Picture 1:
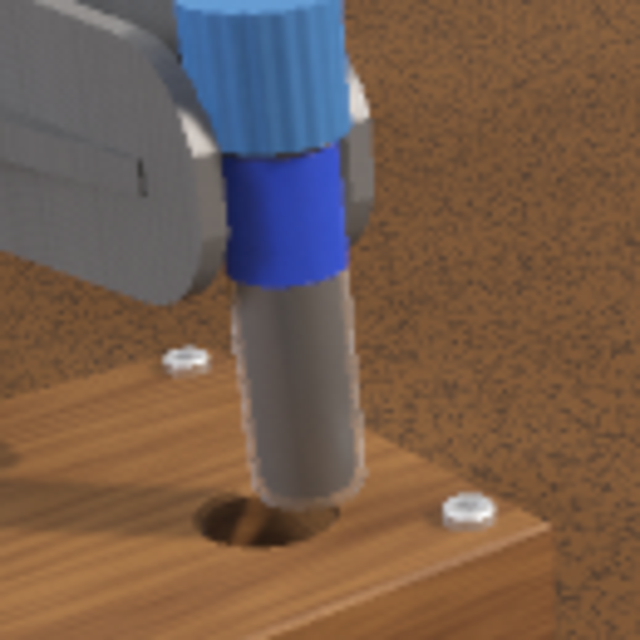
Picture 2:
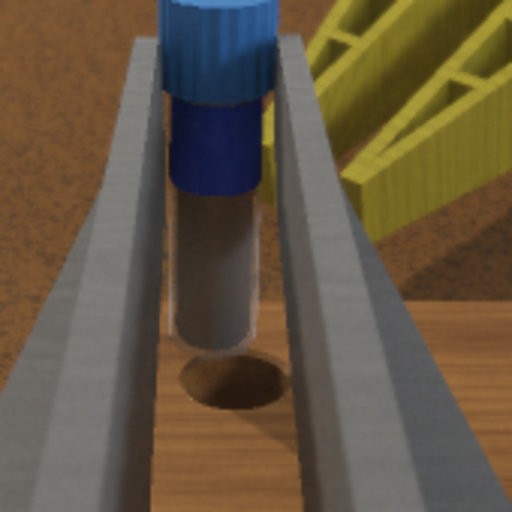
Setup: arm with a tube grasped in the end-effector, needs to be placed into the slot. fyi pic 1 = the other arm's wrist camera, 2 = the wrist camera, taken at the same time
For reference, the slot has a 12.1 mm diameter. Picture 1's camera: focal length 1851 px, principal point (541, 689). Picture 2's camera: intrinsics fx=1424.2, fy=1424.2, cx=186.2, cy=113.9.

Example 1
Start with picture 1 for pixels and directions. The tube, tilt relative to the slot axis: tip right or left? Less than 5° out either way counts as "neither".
neither
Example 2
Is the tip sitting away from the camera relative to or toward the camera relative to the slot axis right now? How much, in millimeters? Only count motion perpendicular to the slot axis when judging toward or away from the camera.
Toward, 1 mm
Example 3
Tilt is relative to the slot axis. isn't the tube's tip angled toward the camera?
no
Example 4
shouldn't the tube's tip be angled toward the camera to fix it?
yes
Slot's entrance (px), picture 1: (266, 515)
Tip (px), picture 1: (309, 486)
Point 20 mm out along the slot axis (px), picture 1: (246, 307)
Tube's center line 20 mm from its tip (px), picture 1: (287, 276)
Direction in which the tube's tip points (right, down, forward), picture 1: [0.03, 0.84, 0.55]
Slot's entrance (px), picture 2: (236, 377)
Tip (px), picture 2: (212, 338)
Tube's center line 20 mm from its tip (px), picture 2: (215, 185)
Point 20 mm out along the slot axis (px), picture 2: (233, 225)
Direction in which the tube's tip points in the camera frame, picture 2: [-0.01, 0.93, 0.37]
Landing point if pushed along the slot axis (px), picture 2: (212, 362)
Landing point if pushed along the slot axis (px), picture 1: (312, 518)
